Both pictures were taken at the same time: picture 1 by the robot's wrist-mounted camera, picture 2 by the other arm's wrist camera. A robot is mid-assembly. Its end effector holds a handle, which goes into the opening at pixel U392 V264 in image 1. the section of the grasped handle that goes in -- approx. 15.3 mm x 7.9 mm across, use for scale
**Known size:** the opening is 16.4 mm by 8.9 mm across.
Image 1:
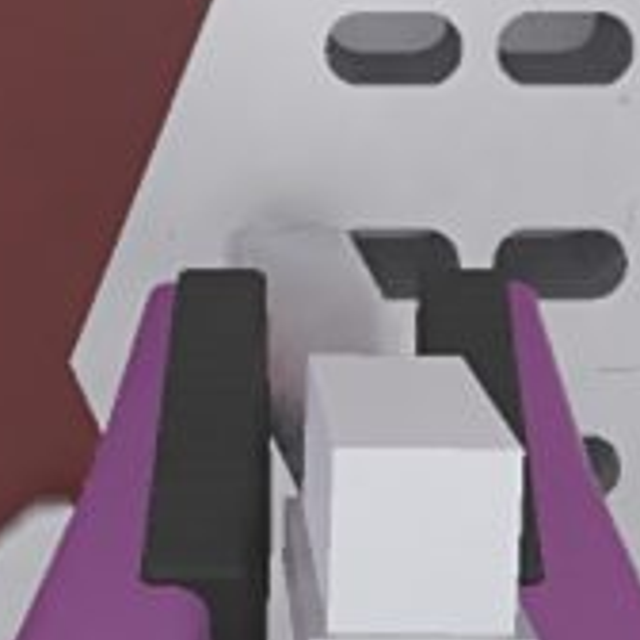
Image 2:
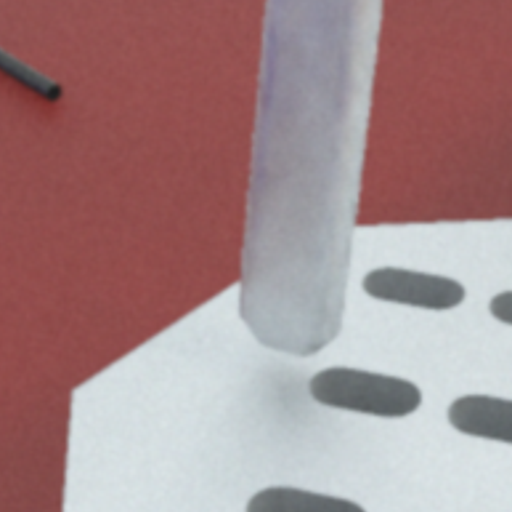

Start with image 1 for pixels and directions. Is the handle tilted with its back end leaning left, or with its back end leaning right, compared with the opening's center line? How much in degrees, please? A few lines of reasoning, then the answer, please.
Leading end at x=287, y=249
50 mm back along its center line: x=313, y=333
If it were straight, that would be at x=272, y=372
The difference has a component of 41.5 px right
At about 10.88 px/mm, that's 41.5 / 10.88 = 3.8 mm
Its back end leans asin(3.8 / 50) = 4° that way, so its leading end points left
Final answer: right, 4°
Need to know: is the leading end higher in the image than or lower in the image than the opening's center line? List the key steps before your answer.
Leading end at x=287, y=249, opening at x=392, y=264
Gap along the axis ≈ 3.7 mm
Pushed straight in, it lands at x=288, y=242
Its miss has a component of 21.5 px toward the top of the picture
Scale that way ≈ 8.14 px/mm
Offset = 21.5 / 8.14 = 2.6 mm
Final answer: higher
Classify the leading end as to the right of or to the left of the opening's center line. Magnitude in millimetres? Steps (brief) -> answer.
Leading end at x=287, y=249, opening at x=392, y=264
Gap along the axis ≈ 3.7 mm
Pushed straight in, it lands at x=288, y=242
Its miss has a component of 104.1 px left
Scale that way ≈ 8.31 px/mm
Offset = 104.1 / 8.31 = 12.5 mm
Final answer: left, 12.5 mm
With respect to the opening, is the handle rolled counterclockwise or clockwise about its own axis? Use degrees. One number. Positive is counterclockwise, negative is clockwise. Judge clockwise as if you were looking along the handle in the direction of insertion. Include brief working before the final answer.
Across its leading end, its midline runs from x=248, y=248 to x=326, y=250
Matched to the opening, that would run from x=248, y=250 to x=326, y=249
So it's rolled about 2° clockwise
Final answer: -2
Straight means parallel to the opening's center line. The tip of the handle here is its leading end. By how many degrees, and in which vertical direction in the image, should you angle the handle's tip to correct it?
4° up
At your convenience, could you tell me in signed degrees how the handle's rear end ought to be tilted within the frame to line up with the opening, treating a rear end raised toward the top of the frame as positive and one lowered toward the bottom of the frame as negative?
-4°
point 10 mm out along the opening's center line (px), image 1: x=394, y=284
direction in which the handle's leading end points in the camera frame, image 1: [-0.08, -0.14, 0.99]
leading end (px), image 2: x=287, y=342
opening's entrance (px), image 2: x=365, y=391
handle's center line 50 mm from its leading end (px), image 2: x=321, y=25
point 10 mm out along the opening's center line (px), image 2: x=366, y=334
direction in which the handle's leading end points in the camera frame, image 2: [-0.12, 0.90, 0.42]
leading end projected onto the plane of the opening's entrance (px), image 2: x=287, y=363
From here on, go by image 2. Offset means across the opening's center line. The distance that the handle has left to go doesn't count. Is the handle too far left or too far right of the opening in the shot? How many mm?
Left, 11.1 mm
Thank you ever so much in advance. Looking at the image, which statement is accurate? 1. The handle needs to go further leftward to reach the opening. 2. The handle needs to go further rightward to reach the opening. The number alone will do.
2
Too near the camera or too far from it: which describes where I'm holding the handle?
Too far from it.
